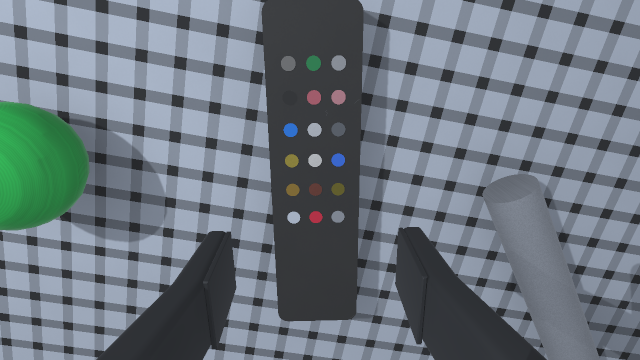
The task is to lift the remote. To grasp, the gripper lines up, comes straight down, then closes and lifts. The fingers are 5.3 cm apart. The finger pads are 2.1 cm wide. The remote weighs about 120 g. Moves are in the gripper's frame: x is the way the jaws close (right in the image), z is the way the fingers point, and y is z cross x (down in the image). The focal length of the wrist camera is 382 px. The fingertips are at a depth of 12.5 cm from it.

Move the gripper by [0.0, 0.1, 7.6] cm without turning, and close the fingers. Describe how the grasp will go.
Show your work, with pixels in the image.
Open fingertips: [262, 184] and [364, 182]
Their height above the table: 2.3 cm
Way in: clear.
Between the pads: nothing. They close 0.4 cm short of it.
Answer: The fingers miss it, and close on air.

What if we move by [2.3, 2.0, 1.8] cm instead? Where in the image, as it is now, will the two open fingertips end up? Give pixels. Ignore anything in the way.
[305, 279] and [442, 276]

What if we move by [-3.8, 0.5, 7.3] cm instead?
[188, 196] and [292, 194]

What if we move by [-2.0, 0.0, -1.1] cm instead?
[158, 281] and [337, 277]

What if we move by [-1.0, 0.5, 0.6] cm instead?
[209, 265] and [363, 261]
